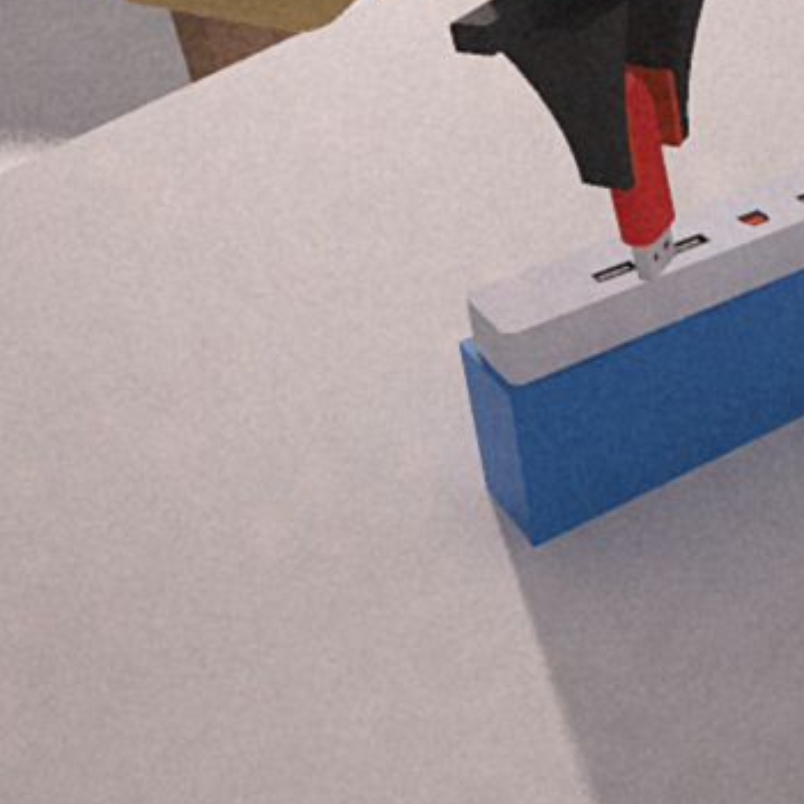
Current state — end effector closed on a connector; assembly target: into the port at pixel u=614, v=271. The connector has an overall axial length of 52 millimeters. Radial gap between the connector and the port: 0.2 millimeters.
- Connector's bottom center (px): (657, 267)
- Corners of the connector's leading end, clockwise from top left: (661, 252), (676, 255), (653, 283), (638, 280)
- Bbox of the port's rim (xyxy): [590, 260, 639, 283]
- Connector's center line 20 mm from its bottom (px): (643, 202)
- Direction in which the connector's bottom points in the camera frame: [0.16, 0.76, 0.63]
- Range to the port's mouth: 30.8 cm
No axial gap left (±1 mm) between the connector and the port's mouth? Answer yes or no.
No
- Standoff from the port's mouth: 11 mm
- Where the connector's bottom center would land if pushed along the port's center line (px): (659, 303)
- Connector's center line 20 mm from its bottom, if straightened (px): (653, 197)
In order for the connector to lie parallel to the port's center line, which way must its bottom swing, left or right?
Left
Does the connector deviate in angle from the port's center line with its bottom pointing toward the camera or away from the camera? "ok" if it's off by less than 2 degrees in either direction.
Away
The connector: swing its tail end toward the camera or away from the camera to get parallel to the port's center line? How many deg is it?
Away, 4.1 degrees
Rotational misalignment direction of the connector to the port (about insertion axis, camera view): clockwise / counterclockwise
counterclockwise
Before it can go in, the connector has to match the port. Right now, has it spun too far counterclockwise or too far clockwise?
counterclockwise
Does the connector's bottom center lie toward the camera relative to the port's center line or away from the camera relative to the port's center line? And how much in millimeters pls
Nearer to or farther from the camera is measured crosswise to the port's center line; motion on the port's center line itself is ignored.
Toward, 17 mm
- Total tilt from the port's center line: 8.3 degrees
